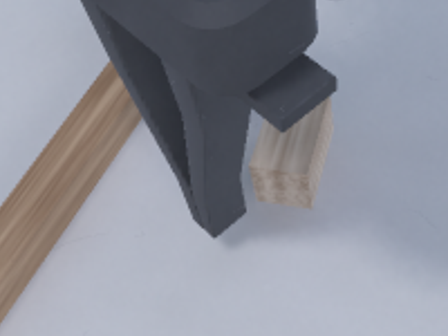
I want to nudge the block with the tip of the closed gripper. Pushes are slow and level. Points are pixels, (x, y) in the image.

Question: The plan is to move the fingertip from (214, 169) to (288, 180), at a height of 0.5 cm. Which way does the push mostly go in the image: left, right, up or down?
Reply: right

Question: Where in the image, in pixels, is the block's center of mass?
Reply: (293, 146)

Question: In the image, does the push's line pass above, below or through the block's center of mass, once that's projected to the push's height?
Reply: Below it

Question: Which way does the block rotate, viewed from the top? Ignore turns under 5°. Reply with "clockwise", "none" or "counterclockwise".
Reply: counterclockwise
